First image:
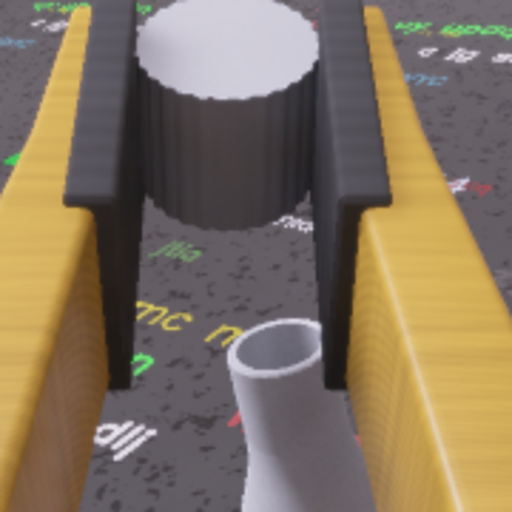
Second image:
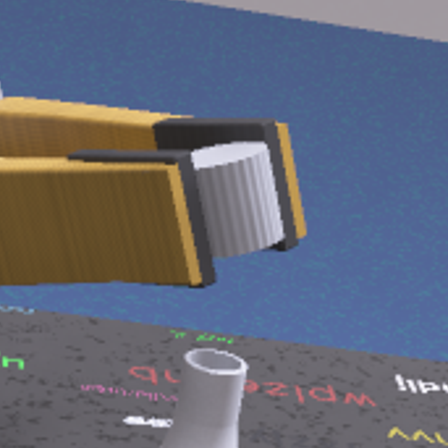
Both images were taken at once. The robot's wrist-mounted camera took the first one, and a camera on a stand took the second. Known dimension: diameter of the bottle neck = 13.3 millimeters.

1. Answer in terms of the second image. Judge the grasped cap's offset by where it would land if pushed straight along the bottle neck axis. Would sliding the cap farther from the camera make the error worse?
Yes
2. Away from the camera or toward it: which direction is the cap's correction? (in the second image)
Toward the camera.
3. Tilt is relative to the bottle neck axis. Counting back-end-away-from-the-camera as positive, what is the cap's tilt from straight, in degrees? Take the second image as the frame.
2 degrees
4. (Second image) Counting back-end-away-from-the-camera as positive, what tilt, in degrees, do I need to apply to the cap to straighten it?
-2 degrees
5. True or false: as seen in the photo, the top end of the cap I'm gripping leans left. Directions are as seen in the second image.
True
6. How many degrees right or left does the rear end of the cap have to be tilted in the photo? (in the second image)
20° right.
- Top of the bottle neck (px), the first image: (278, 345)
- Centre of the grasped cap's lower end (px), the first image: (227, 173)
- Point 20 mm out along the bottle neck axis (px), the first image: (247, 202)
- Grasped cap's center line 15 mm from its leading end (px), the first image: (227, 67)
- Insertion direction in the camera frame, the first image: [0.20, 0.93, 0.30]
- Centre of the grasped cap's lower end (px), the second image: (235, 243)
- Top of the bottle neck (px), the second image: (215, 360)
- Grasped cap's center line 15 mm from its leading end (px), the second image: (221, 170)
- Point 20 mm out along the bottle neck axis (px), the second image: (231, 268)
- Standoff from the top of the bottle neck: 24.7 mm
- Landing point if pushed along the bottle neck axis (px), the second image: (215, 357)
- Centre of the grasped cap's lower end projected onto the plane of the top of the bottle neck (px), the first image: (267, 353)
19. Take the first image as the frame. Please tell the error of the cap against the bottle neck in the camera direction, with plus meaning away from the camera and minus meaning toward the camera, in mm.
-1.2 mm
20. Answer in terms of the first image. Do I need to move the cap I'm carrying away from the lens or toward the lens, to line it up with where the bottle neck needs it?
I need to move it away from the lens.
